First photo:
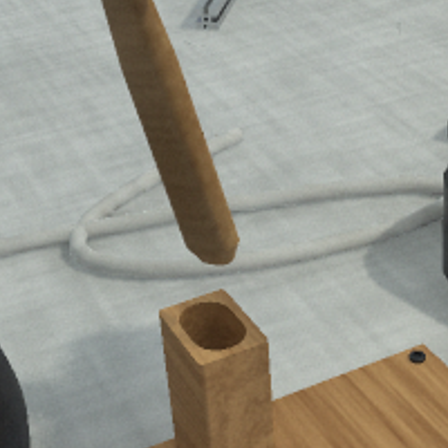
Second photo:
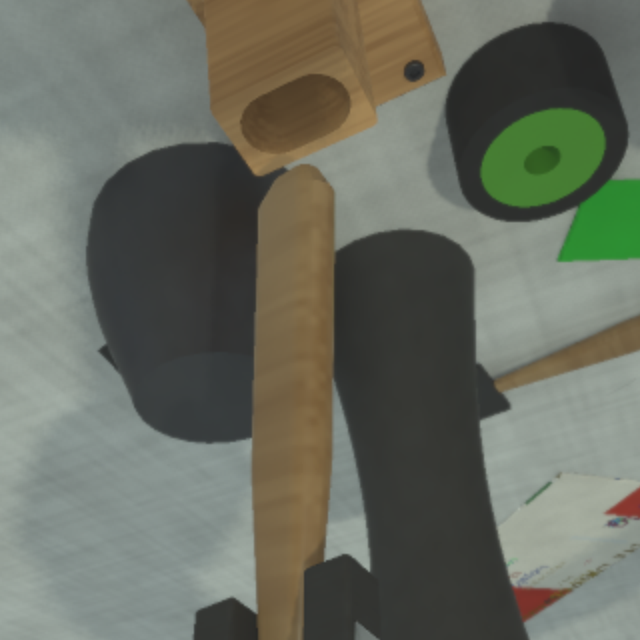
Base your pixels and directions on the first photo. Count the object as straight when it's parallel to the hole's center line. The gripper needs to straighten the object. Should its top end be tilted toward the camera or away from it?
toward
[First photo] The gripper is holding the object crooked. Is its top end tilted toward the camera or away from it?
away
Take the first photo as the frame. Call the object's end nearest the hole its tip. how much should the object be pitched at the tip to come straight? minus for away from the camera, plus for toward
-7°
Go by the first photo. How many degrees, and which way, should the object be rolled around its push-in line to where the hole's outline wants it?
23° clockwise.
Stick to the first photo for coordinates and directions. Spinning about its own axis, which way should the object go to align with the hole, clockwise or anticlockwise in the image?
It should go clockwise.
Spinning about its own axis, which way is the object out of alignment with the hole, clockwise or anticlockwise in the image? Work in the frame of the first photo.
It's out anticlockwise.
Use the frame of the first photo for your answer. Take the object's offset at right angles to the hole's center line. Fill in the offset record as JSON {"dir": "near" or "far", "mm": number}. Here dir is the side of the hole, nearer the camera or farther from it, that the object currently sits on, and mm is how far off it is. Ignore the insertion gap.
{"dir": "far", "mm": 1}
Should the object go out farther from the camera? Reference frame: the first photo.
No
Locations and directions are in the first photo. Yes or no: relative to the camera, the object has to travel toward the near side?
Yes
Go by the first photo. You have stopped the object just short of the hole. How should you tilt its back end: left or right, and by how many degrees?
Right, 13°
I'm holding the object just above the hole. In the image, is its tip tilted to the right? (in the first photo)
Yes
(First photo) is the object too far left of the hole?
no
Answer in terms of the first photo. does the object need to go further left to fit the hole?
yes
